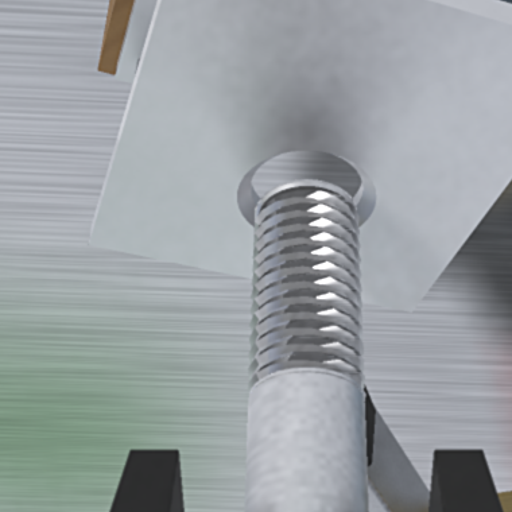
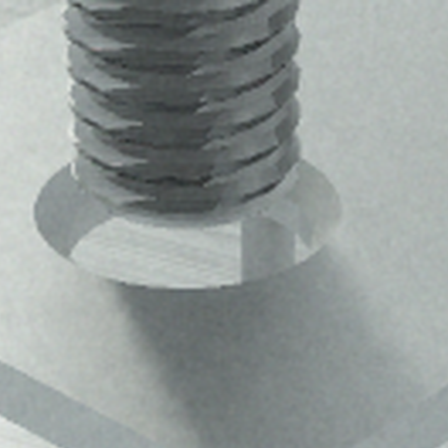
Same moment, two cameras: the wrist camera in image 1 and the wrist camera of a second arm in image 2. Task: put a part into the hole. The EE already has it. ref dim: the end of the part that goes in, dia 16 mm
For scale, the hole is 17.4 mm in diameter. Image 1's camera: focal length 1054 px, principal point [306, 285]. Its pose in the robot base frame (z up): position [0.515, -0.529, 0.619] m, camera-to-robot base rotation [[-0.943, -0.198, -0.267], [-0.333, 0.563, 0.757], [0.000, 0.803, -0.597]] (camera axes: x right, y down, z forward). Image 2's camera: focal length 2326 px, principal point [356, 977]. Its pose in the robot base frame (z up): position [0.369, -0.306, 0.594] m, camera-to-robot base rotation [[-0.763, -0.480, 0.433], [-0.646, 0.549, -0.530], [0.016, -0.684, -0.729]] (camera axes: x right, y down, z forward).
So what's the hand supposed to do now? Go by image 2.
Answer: It's lined up and straight, so push it straight in.
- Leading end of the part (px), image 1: [306, 211]
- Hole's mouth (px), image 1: [306, 199]
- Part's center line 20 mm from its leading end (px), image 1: [306, 319]
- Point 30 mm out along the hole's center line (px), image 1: [306, 365]
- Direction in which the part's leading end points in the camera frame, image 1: [0.00, -0.81, 0.59]
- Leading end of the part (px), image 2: [186, 175]
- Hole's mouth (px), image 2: [188, 207]
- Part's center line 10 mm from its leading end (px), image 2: [180, 33]
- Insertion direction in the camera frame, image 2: [-0.02, 0.68, 0.73]
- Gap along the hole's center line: 2 mm
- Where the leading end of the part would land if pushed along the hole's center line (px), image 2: [188, 207]
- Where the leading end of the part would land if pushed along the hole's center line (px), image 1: [306, 199]
